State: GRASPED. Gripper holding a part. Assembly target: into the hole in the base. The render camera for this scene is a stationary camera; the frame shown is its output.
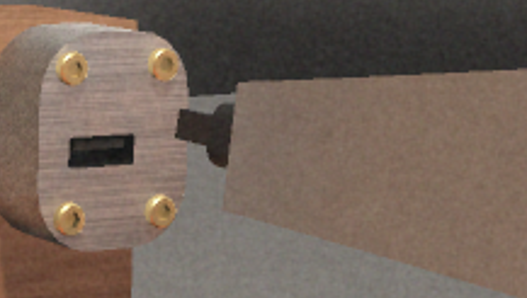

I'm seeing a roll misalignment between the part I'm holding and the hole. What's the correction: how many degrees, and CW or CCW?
10° CCW
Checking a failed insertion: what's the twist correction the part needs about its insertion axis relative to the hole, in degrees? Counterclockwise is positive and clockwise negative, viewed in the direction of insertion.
10°
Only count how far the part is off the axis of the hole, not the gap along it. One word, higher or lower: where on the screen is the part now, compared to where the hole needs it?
higher
